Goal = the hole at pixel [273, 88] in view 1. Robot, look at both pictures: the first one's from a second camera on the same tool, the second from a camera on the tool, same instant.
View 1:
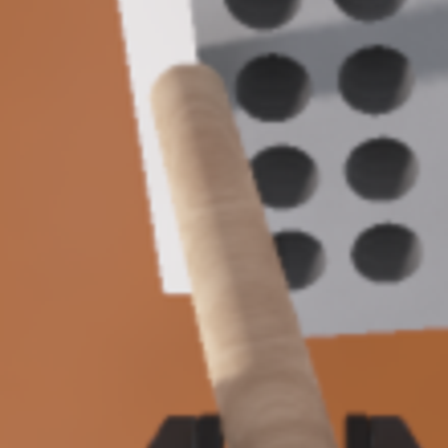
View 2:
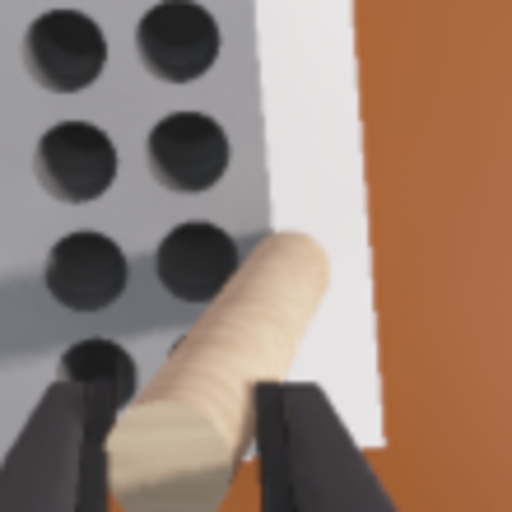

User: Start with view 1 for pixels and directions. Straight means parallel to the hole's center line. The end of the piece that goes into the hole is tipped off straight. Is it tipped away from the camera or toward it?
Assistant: toward
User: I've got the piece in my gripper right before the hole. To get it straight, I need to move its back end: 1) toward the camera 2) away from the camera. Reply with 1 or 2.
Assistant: 1
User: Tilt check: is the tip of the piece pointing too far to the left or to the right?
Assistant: left
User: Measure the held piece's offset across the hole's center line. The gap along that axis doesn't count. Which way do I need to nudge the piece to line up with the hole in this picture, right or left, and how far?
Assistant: Right, 12.8 mm
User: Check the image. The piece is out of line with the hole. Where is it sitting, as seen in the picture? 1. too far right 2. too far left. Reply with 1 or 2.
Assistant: 2
